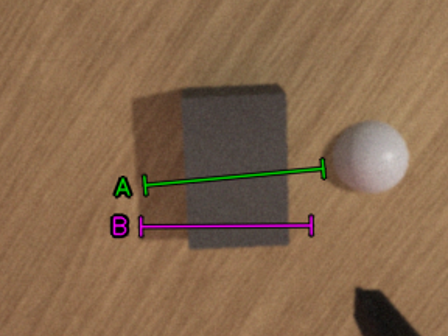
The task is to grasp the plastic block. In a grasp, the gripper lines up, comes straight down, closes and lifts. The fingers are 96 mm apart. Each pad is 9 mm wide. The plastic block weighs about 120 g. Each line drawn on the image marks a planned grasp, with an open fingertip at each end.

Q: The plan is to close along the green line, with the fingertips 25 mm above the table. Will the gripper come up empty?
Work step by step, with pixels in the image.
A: Open fingertips: (145, 185) and (323, 168)
Way in: clear.
The fingers overlap it by 3 mm from their tips.
Width at the pads: 54 mm
Once gripped, the pads press on it head-on.
Weight: about 120 g
Center of mass: (234, 164), 3 mm horizontally from the middle of where it's gripped
The pads can hold that.
Answer: No.
